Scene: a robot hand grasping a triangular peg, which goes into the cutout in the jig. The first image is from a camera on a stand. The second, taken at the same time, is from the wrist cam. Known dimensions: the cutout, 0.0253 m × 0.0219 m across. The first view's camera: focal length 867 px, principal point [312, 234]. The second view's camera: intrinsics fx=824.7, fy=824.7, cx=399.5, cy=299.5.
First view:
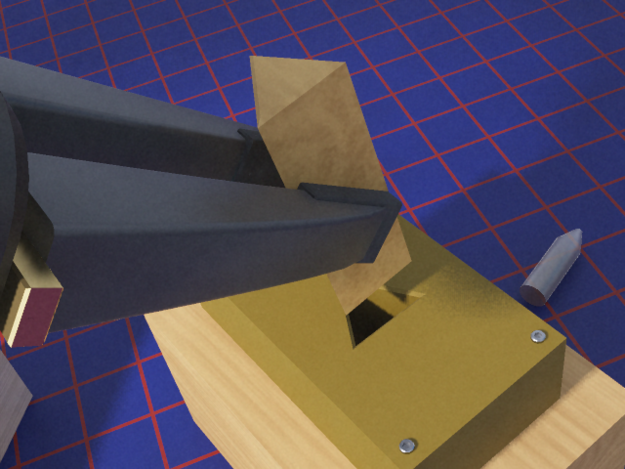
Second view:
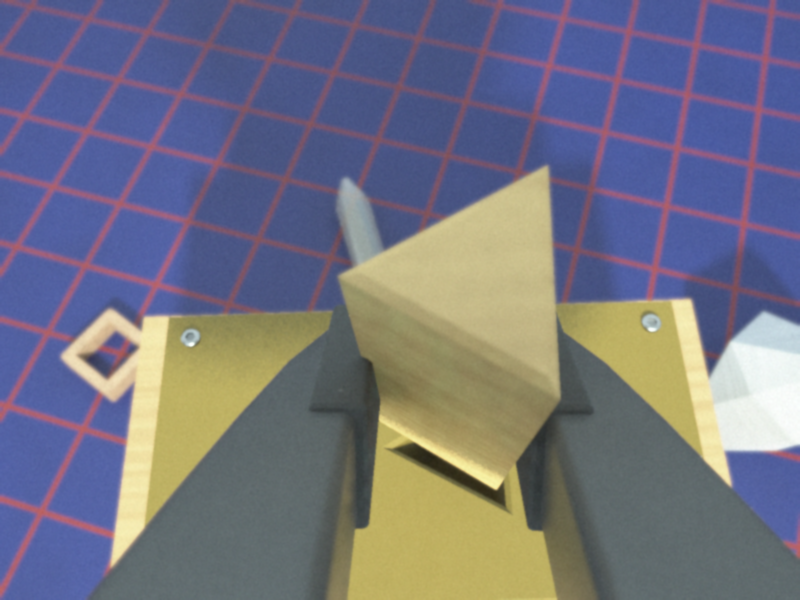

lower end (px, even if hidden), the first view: [364, 276]
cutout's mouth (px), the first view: [371, 305]
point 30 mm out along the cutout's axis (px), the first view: [361, 238]
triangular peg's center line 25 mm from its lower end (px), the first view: [343, 224]
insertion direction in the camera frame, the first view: [0.15, 0.67, 0.72]
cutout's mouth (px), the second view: [464, 444]
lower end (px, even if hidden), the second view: [456, 422]
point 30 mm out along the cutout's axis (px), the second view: [474, 388]
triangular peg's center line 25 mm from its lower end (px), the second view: [461, 393]
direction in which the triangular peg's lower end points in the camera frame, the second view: [0.03, 0.33, 0.94]
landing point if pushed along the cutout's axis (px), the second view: [453, 442]
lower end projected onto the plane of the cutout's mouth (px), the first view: [368, 300]
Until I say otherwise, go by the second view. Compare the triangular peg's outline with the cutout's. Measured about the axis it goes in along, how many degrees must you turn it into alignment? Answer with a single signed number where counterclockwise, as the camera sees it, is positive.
+2 degrees
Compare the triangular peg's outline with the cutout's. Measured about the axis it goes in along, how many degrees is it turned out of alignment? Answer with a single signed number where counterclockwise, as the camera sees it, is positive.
-2 degrees
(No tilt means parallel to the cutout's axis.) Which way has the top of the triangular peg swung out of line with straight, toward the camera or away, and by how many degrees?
Toward the camera, 9°
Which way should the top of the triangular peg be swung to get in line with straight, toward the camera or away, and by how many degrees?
Away from the camera, 9°
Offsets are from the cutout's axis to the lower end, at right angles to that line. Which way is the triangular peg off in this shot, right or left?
It's off to the left.
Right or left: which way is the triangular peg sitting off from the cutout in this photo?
left
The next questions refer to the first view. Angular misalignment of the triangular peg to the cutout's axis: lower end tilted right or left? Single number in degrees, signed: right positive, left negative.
+8
